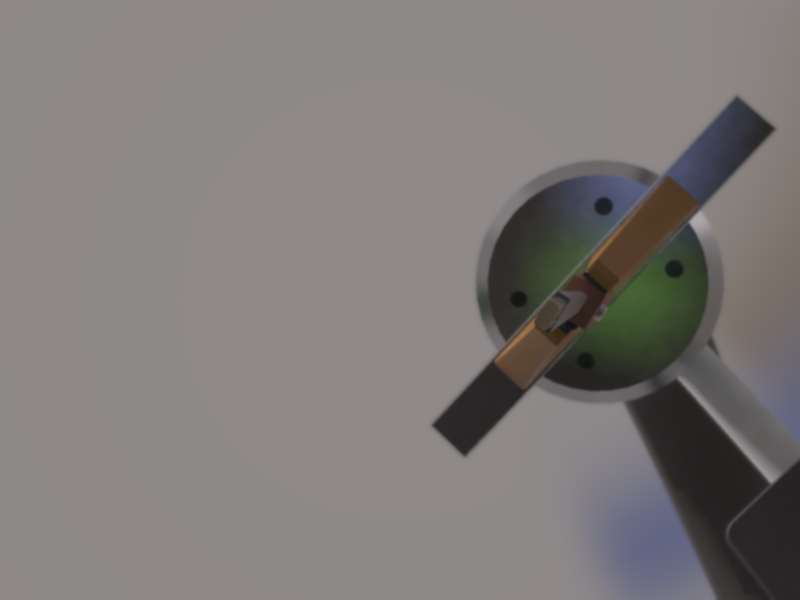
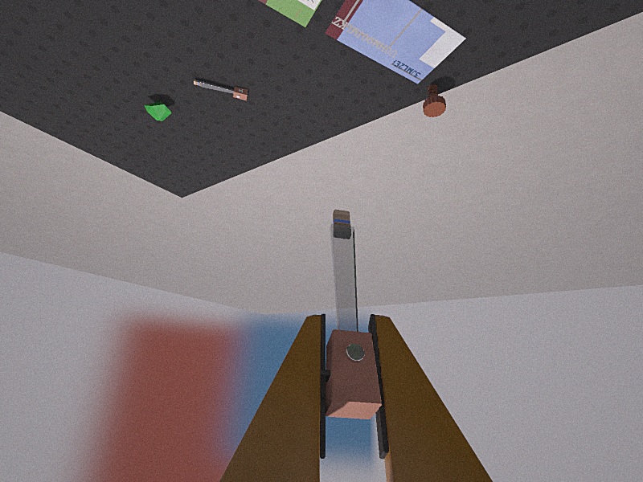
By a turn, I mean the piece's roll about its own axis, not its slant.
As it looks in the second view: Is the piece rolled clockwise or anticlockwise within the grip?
Clockwise

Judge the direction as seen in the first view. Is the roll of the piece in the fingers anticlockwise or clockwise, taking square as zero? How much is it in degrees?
Anticlockwise, 10°
